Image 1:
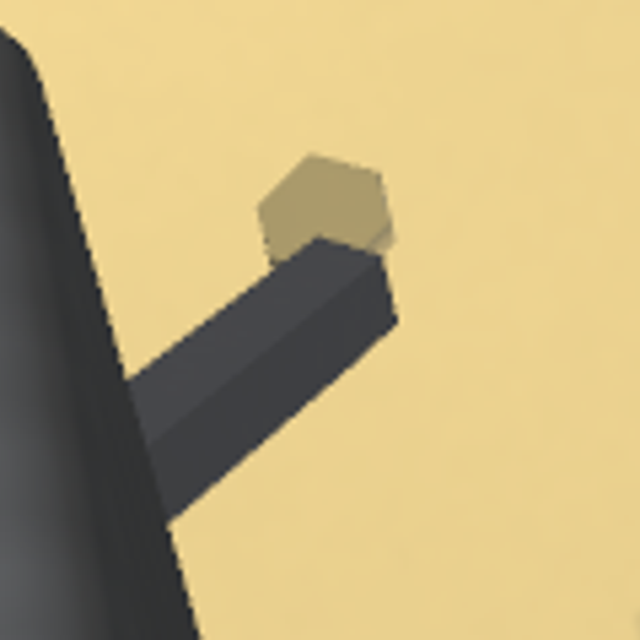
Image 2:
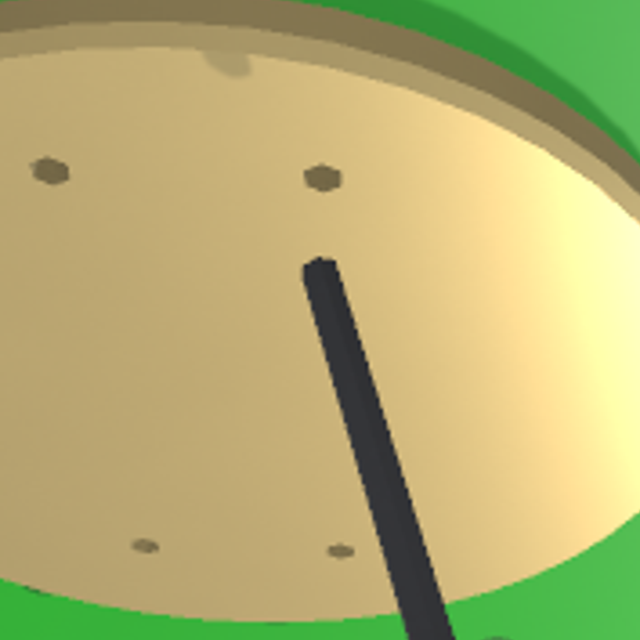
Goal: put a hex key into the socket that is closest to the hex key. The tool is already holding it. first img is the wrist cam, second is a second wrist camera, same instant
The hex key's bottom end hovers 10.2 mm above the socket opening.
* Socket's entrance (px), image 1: x=326, y=224
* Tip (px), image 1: x=335, y=301
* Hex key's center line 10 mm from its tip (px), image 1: x=218, y=396
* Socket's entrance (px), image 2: x=323, y=178
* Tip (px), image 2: x=318, y=267
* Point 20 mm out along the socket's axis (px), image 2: x=306, y=371
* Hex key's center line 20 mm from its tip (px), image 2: x=382, y=478
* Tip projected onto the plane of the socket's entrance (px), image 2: x=326, y=174
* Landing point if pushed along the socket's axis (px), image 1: x=320, y=245
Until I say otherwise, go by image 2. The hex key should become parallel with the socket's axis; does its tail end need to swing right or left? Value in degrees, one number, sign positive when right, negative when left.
-17
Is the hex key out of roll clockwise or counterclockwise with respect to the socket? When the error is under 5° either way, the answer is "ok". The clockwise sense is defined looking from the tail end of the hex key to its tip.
ok
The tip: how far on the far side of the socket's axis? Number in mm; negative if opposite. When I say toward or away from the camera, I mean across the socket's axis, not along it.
0
